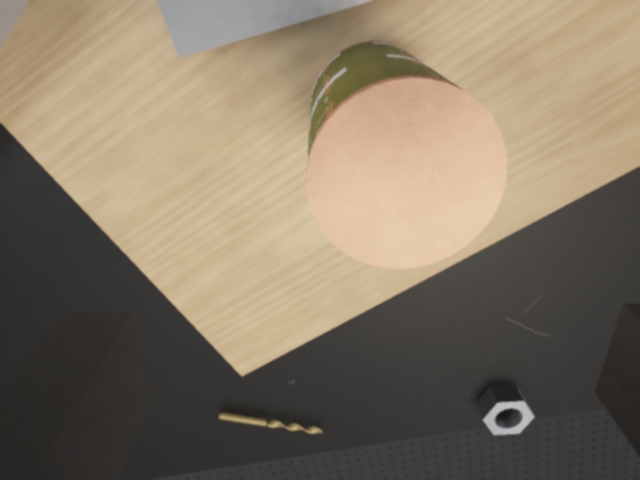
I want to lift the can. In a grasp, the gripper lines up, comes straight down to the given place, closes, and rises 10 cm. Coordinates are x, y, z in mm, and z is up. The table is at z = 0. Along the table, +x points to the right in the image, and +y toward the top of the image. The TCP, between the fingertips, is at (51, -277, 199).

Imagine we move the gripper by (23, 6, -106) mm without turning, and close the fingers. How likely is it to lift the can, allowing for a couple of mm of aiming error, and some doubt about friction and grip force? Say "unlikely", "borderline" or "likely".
likely

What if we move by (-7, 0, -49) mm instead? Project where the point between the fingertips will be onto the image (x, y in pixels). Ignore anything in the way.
(330, 238)
